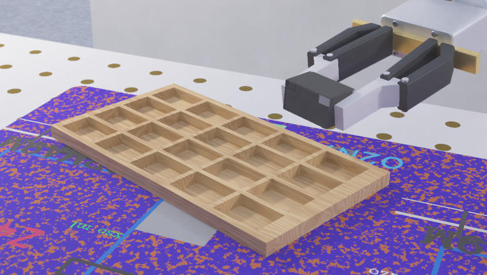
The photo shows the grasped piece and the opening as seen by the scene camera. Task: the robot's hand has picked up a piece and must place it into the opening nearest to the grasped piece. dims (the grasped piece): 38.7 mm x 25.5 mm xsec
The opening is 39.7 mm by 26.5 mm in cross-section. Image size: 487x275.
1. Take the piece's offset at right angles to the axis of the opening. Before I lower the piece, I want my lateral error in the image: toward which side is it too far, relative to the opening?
The right.
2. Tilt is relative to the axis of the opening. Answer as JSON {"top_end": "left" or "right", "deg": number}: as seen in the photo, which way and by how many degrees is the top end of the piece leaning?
{"top_end": "right", "deg": 3}
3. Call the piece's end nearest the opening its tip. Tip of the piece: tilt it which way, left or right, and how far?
3° to the right
